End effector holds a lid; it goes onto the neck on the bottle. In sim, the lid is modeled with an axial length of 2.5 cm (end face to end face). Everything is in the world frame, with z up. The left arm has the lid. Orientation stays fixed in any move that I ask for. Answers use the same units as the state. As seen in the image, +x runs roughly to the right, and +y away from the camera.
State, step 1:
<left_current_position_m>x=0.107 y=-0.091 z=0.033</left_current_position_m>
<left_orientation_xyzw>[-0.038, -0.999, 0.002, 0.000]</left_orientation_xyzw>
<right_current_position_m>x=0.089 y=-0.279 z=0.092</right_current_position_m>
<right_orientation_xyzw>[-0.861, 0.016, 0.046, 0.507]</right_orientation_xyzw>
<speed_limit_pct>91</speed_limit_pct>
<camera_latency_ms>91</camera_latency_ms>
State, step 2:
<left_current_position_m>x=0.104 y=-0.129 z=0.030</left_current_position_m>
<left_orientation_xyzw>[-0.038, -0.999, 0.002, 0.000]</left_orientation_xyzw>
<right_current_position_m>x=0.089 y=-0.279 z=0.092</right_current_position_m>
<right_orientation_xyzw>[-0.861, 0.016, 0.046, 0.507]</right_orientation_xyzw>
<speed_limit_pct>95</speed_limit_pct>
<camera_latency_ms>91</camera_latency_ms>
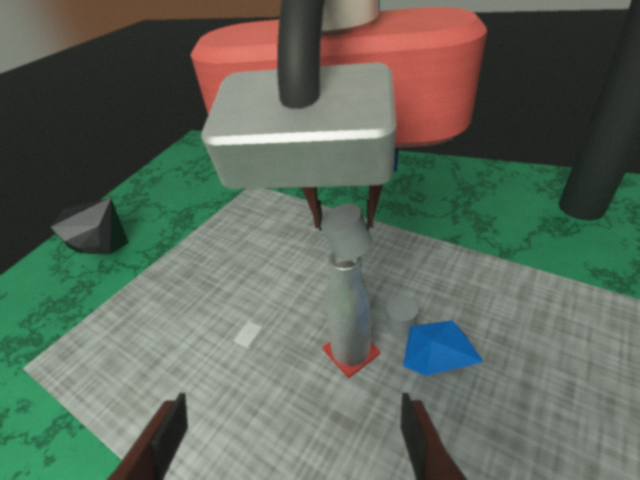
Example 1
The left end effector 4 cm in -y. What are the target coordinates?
x=0.104 y=-0.169 z=0.030

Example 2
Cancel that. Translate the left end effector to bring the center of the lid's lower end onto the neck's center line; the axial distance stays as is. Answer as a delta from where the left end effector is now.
x=-0.006 y=-0.003 z=0.000
